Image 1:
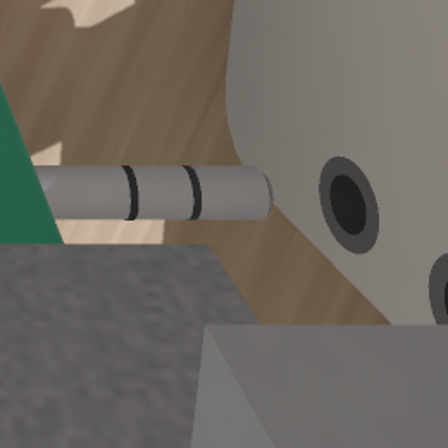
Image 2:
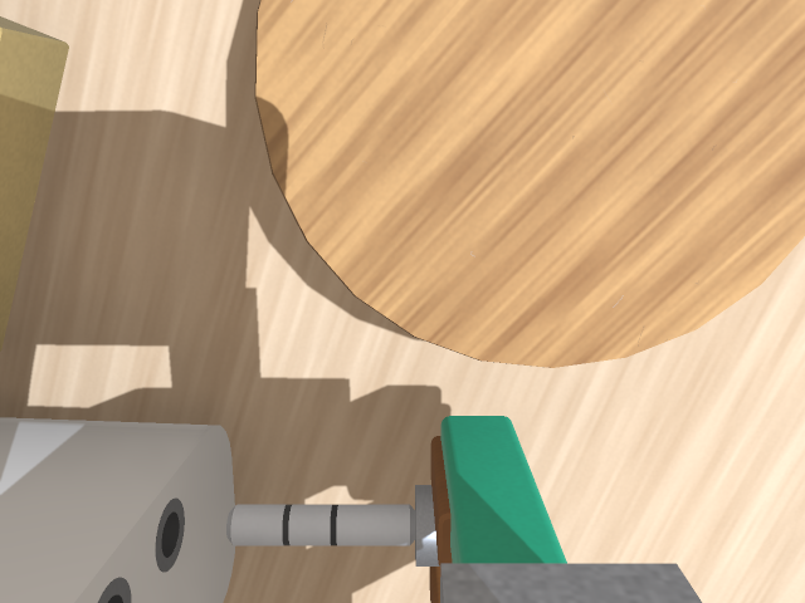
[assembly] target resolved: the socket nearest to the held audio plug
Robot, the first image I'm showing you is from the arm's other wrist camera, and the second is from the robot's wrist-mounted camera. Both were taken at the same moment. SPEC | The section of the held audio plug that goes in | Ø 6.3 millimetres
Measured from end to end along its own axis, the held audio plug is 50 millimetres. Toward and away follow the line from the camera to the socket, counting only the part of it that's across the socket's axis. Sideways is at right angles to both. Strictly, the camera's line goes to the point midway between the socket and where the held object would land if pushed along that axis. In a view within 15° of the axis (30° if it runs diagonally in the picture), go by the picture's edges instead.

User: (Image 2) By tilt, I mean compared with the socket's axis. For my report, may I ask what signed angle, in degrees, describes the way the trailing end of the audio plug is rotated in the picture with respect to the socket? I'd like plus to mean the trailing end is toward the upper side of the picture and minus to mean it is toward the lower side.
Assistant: +2°

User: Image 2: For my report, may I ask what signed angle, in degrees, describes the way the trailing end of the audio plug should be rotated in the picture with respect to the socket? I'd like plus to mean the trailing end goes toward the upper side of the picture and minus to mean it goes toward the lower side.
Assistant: -2°

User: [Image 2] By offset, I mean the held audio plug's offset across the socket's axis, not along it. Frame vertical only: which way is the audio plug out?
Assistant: Toward the top

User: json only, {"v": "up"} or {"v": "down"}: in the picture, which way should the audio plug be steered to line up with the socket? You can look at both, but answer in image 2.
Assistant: {"v": "down"}

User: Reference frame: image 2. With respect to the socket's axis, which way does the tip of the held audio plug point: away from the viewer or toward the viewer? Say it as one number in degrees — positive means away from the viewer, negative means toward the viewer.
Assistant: -3

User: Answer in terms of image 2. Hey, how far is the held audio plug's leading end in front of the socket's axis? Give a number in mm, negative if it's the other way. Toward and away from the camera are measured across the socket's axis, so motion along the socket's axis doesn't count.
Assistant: -2.5

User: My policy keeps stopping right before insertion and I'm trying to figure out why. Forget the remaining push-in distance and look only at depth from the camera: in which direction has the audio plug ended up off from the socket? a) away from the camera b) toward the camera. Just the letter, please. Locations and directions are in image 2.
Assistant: a
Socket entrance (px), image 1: x=347, y=204
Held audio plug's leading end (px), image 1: x=264, y=192
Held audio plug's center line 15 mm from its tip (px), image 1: x=142, y=192
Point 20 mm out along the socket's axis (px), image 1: x=185, y=208
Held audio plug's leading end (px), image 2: x=230, y=524
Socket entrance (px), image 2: x=170, y=534
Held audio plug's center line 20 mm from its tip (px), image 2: x=353, y=524
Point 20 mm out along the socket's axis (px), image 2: x=295, y=540
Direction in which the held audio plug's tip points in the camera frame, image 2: [-1.00, 0.00, 0.00]
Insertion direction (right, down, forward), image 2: [-1.00, -0.02, 0.06]
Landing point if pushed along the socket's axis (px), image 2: x=178, y=522
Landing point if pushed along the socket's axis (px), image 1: x=331, y=190
